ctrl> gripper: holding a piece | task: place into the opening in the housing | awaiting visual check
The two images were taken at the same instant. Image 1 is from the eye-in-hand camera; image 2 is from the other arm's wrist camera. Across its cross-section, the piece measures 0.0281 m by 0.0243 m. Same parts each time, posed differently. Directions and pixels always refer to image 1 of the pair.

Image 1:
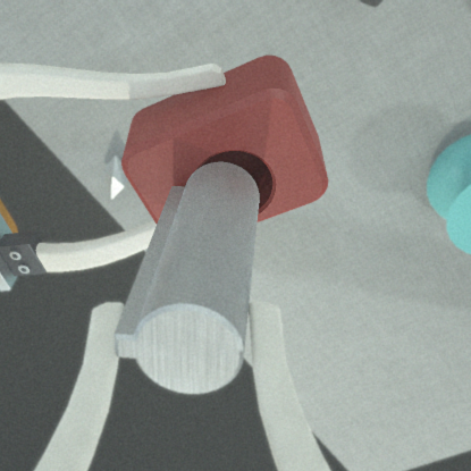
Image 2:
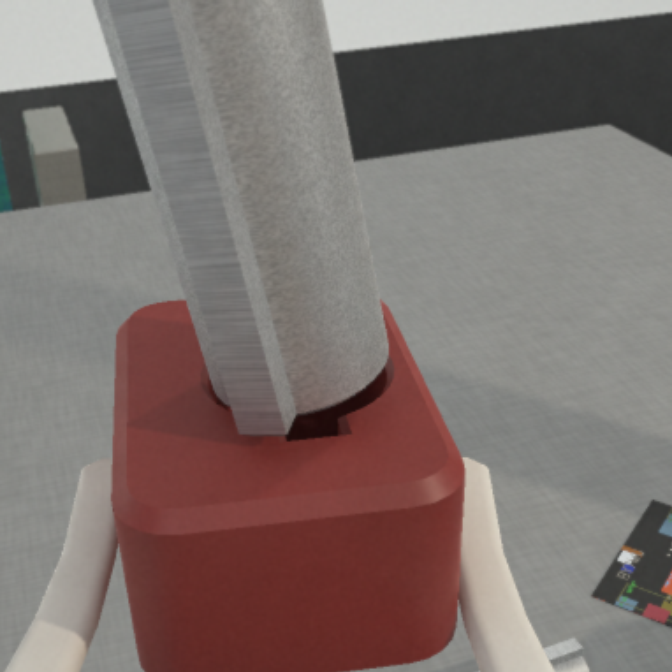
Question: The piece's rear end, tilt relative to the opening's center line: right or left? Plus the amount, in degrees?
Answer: left, 4.7°
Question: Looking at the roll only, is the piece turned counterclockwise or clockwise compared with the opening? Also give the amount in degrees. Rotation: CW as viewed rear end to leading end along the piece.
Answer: clockwise, 25.3°
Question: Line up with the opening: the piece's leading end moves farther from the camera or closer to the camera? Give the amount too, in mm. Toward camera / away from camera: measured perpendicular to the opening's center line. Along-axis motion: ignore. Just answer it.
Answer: closer, 1.9 mm
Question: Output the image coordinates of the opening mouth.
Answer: (233, 186)
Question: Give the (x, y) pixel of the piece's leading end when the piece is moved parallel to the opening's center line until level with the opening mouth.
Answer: (221, 191)
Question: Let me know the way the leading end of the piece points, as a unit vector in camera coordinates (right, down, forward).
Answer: [0.11, -0.50, 0.86]

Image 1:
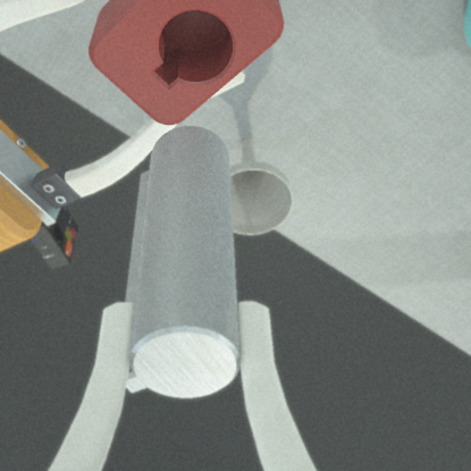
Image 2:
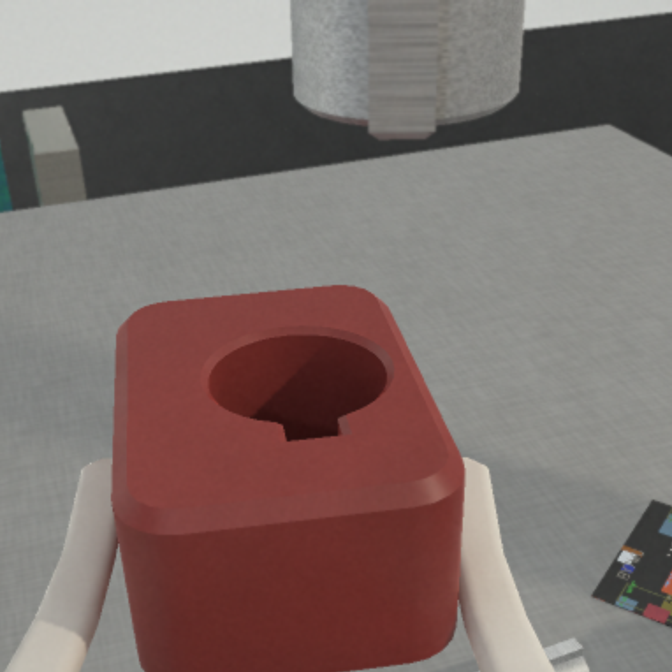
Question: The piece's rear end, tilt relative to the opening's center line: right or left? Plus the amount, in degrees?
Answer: 0.0°
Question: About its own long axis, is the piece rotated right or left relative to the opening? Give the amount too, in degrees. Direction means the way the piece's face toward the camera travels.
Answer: right, 14.2°
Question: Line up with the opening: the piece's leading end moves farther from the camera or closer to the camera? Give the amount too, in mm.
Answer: closer, 17.6 mm
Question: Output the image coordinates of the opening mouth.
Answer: (195, 48)
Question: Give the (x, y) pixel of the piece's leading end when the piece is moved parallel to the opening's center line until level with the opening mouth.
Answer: (191, 96)
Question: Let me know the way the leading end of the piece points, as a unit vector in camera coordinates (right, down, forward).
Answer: [-0.01, -0.67, 0.74]

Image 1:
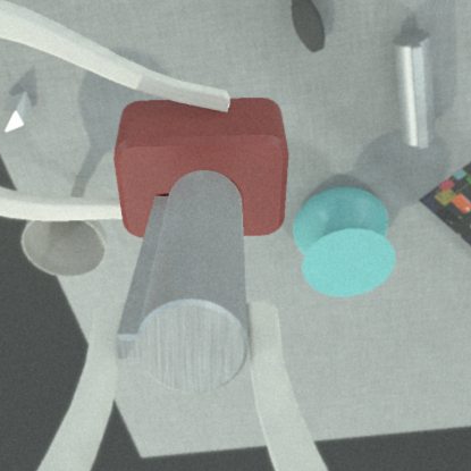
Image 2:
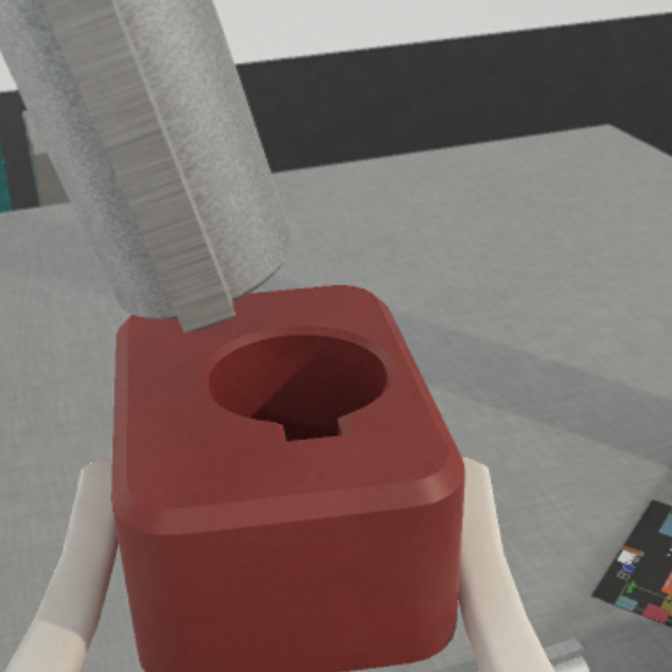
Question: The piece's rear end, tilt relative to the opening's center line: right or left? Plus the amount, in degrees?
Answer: left, 2.0°
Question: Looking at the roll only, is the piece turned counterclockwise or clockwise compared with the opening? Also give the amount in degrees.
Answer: clockwise, 1.3°
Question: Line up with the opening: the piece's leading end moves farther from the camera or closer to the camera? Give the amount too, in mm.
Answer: farther, 11.4 mm
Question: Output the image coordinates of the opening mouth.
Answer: (205, 202)
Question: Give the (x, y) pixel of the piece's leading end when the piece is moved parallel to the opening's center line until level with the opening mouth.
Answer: (204, 176)
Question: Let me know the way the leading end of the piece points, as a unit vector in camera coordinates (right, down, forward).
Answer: [0.03, -0.46, 0.89]

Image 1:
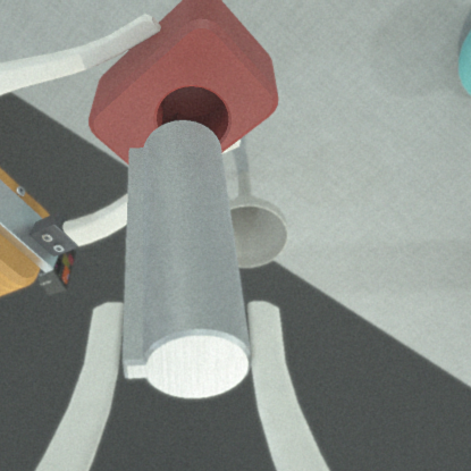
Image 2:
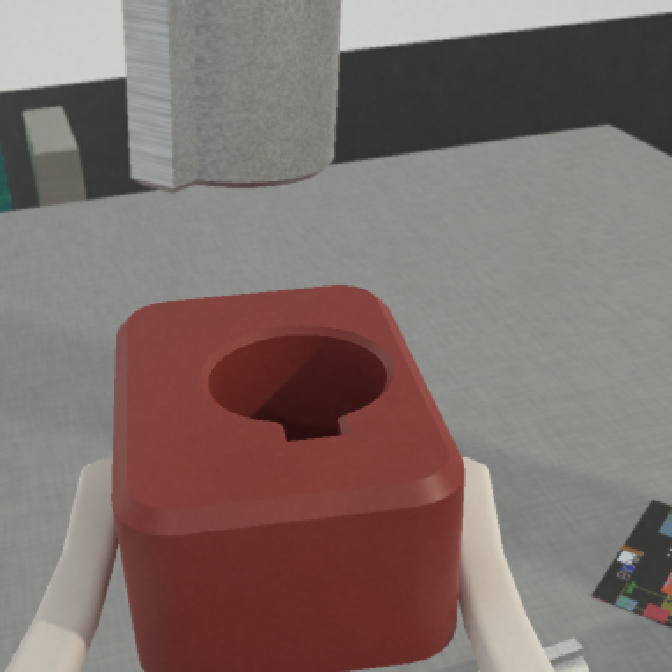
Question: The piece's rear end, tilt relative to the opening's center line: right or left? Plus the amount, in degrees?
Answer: right, 4.0°
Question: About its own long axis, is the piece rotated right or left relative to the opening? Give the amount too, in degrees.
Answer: right, 41.9°
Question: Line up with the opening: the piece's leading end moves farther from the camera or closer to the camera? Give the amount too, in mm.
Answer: farther, 5.8 mm
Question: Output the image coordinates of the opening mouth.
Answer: (192, 121)
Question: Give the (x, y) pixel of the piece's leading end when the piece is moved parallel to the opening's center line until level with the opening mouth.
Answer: (184, 105)
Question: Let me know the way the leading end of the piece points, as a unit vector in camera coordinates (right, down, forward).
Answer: [-0.07, -0.70, 0.71]

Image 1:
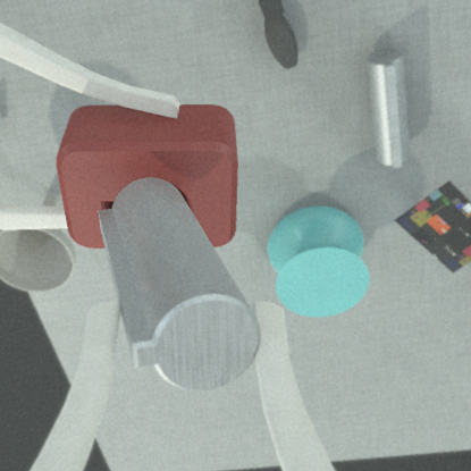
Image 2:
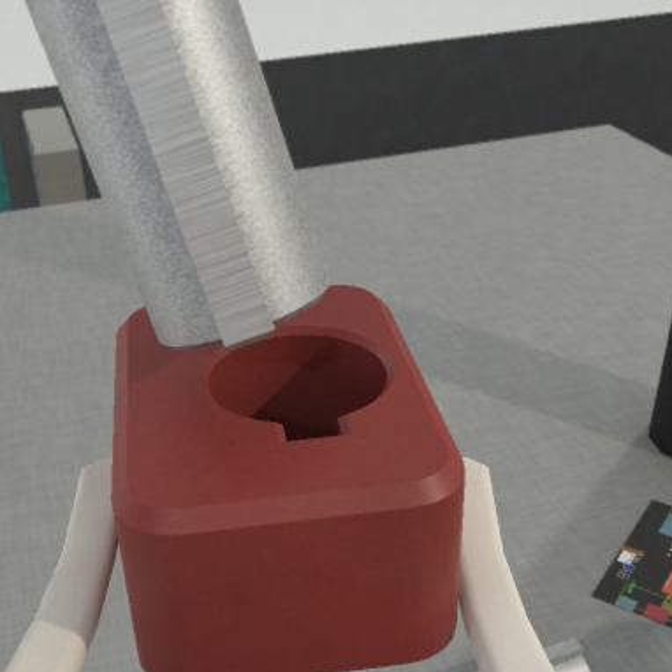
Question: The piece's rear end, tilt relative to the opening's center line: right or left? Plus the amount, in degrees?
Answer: right, 11.0°
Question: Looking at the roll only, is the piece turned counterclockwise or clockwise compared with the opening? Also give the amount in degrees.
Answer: 0.0°
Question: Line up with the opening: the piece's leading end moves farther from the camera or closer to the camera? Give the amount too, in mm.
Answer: farther, 6.4 mm
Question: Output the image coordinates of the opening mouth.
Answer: (153, 211)
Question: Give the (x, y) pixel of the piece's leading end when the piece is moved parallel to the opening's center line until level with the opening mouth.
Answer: (150, 195)
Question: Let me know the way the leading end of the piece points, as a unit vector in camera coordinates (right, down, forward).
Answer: [-0.23, -0.42, 0.88]

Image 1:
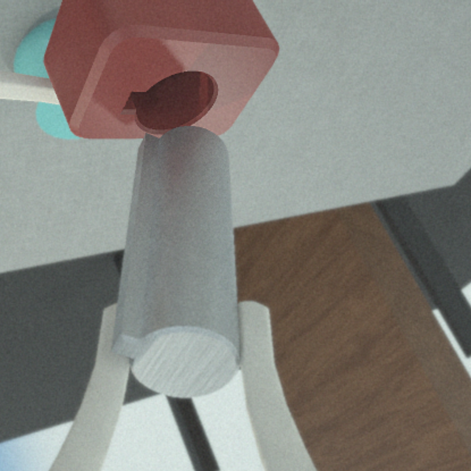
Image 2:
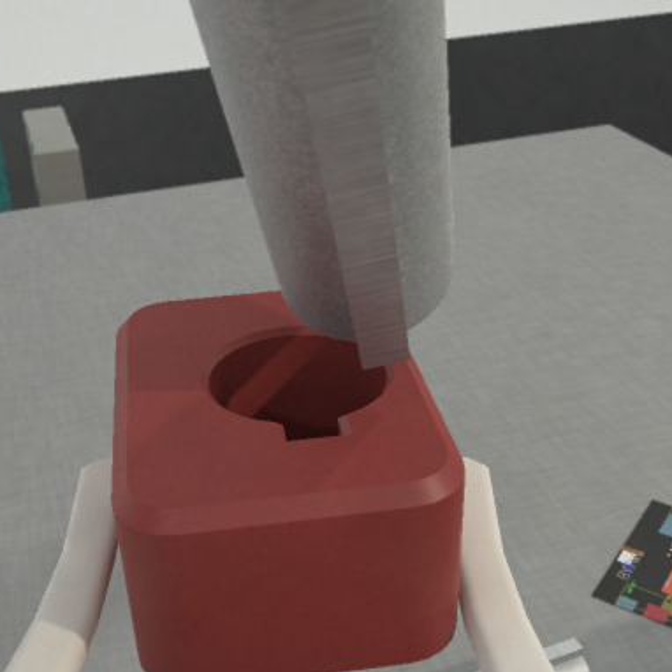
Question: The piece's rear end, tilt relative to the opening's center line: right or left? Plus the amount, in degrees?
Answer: left, 14.3°
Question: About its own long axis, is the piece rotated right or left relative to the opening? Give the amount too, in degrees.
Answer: right, 2.7°
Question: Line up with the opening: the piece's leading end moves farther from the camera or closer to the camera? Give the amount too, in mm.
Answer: closer, 11.1 mm
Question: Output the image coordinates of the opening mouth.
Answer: (176, 104)
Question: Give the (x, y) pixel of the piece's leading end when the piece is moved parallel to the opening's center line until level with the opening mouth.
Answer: (175, 128)
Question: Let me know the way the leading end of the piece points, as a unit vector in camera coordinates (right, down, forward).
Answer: [-0.01, -0.67, 0.74]
